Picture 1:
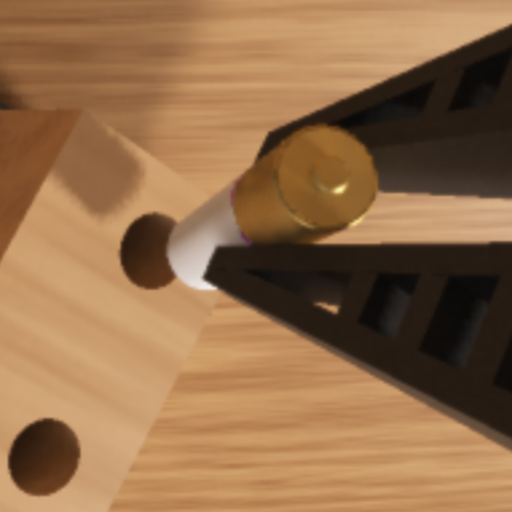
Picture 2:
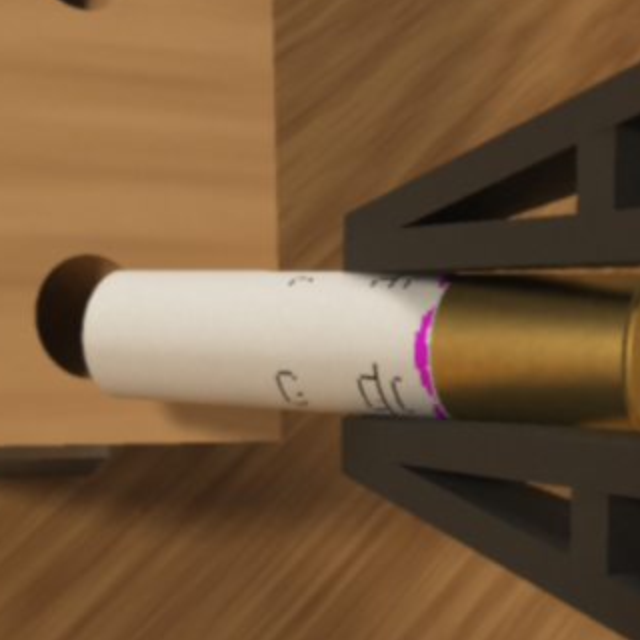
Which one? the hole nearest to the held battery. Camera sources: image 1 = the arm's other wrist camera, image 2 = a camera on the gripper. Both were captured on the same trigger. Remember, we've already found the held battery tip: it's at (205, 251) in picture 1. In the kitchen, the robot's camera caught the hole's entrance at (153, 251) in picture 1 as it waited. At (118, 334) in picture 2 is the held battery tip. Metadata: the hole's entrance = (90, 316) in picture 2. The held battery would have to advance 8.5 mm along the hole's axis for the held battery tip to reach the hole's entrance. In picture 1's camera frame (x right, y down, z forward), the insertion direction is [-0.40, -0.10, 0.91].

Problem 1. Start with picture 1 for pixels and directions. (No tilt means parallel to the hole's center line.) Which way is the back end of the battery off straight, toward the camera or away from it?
Toward the camera, by 21°.

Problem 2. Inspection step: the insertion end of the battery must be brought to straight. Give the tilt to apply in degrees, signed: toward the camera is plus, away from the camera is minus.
21°

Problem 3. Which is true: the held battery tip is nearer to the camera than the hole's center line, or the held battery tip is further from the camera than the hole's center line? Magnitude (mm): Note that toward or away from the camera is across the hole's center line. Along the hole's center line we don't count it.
Further, 2.6 mm

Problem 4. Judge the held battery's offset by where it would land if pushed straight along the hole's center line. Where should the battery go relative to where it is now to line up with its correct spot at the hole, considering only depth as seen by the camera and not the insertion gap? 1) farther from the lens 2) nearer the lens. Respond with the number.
2

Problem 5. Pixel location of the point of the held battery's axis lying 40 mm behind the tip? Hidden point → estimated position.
(312, 186)

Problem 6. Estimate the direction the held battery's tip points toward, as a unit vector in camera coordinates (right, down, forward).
[-0.10, 0.17, 0.98]

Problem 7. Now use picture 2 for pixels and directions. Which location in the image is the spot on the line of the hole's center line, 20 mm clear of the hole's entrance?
(216, 298)

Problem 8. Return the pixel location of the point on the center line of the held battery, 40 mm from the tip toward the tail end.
(597, 352)

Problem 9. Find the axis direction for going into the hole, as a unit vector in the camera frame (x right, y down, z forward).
[-0.44, 0.03, 0.90]

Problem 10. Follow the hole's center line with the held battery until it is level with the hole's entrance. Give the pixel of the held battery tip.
(70, 340)

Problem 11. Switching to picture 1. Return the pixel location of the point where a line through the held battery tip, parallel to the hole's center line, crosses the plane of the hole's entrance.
(171, 245)

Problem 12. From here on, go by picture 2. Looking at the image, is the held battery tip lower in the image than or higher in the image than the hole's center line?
Lower

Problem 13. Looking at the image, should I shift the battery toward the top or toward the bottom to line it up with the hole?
Shift it toward the top of the image.

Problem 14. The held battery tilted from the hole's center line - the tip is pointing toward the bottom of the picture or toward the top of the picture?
Up

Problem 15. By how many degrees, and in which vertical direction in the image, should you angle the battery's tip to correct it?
8° down

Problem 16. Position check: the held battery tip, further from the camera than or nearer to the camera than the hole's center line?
Nearer
